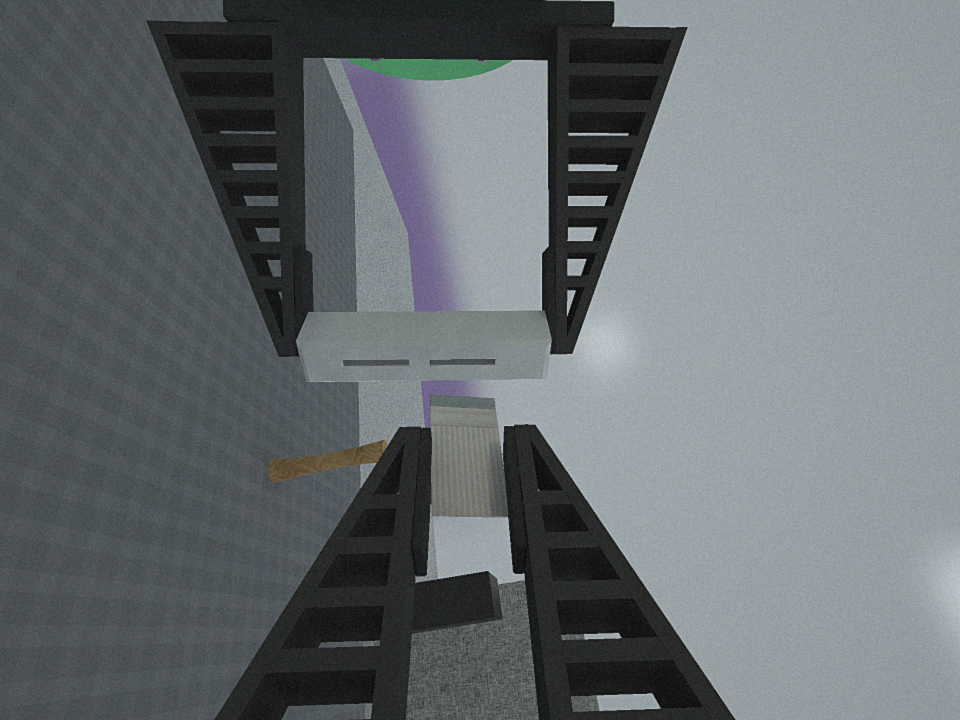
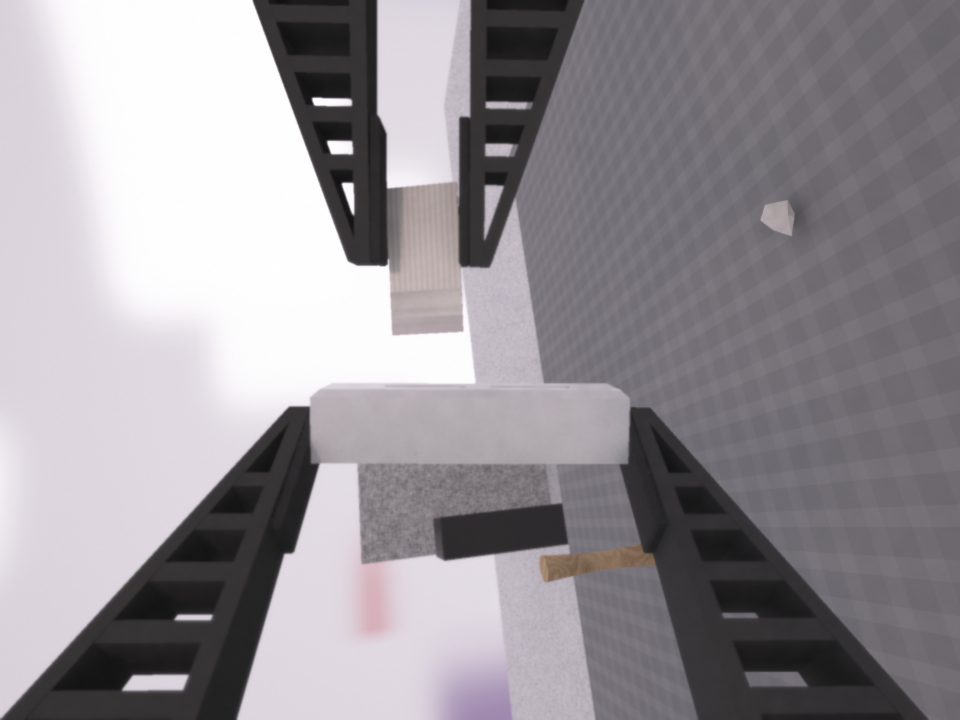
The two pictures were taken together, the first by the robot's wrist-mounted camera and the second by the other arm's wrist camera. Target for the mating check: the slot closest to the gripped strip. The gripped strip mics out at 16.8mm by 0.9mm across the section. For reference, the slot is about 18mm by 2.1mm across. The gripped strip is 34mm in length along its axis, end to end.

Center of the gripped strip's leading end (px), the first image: (462, 397)
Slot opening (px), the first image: (462, 362)
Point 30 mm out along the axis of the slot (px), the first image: (463, 444)
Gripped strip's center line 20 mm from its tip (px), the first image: (467, 461)
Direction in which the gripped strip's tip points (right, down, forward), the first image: [-0.08, -0.68, 0.73]
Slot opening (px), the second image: (426, 386)
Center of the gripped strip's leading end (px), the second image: (427, 334)
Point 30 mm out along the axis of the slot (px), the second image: (425, 251)
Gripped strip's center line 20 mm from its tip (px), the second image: (423, 246)
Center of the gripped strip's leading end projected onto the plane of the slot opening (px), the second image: (427, 384)
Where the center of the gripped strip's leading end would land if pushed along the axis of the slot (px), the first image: (462, 368)
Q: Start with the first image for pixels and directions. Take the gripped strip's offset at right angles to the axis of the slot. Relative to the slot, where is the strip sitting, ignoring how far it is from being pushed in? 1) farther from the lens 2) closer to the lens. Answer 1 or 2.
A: 1
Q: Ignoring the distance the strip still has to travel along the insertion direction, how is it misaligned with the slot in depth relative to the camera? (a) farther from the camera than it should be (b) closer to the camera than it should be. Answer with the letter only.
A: a
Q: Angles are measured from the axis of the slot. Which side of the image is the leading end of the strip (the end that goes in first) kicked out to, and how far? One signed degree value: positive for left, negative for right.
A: 3°
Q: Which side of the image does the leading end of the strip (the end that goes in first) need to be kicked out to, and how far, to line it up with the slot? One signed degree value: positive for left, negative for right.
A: -3°
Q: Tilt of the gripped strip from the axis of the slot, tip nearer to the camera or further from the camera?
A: Nearer
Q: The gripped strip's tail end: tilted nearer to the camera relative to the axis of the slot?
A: No
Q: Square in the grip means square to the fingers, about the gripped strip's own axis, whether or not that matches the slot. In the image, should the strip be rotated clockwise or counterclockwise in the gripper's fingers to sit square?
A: counterclockwise
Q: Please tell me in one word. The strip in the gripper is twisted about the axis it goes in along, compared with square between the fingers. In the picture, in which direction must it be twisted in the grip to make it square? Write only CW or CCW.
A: CCW
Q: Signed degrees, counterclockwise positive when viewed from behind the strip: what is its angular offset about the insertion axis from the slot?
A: -9
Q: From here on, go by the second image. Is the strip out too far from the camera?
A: Yes
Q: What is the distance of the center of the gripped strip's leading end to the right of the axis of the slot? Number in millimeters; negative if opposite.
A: 0.3
